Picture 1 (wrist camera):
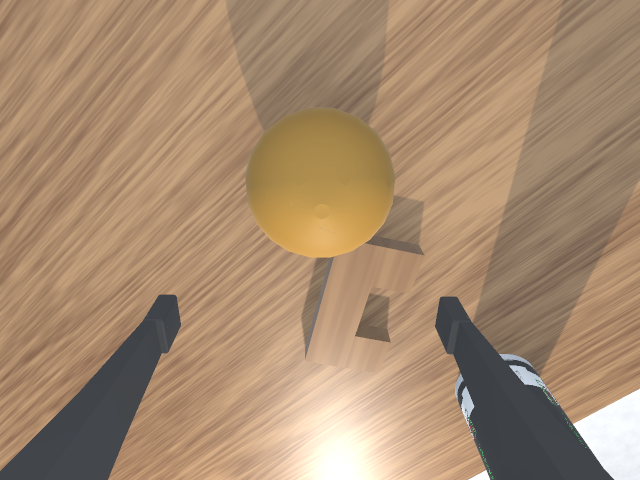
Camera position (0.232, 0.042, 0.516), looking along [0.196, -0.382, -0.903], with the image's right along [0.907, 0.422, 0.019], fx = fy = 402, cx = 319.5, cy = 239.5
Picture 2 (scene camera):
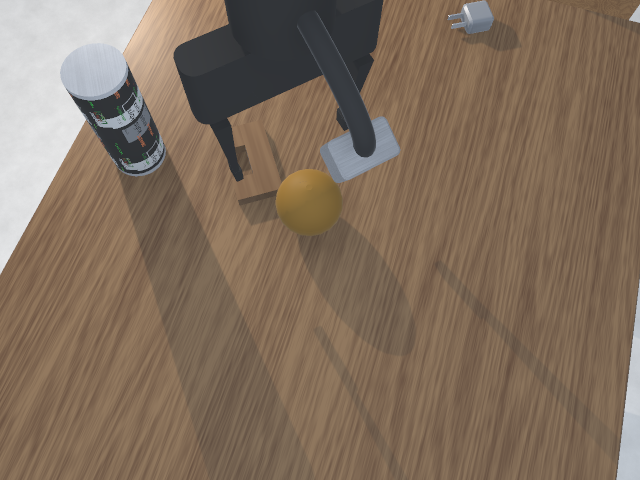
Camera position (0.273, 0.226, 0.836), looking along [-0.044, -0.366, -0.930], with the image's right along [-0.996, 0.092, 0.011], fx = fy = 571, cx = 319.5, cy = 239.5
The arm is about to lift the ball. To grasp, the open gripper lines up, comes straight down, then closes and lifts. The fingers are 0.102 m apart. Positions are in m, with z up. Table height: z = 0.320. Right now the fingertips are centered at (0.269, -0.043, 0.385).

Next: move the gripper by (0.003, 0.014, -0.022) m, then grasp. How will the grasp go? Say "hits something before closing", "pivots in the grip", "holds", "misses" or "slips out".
slips out
